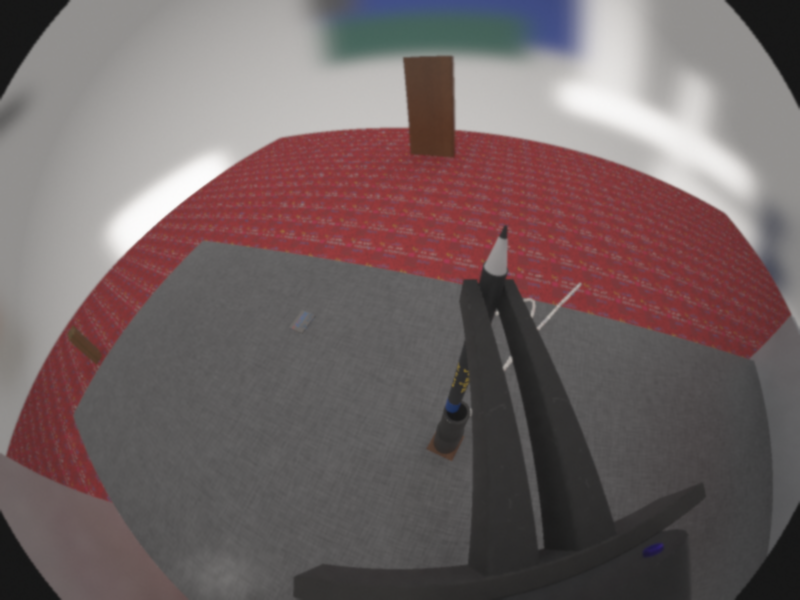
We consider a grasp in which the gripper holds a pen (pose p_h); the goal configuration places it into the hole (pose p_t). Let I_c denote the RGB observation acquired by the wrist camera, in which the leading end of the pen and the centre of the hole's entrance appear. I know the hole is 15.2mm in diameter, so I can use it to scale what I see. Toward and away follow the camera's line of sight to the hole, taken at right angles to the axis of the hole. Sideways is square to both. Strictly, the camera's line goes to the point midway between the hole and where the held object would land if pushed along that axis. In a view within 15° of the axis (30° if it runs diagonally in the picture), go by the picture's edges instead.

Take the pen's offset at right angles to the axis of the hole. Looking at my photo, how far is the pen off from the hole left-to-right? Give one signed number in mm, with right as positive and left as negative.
-5 mm
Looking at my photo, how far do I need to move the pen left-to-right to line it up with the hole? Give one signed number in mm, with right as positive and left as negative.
+5 mm
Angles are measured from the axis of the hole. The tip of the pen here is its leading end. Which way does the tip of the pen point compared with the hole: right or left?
Left
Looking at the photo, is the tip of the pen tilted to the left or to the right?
To the left.
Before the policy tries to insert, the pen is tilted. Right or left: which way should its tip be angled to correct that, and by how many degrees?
Right, 2 degrees
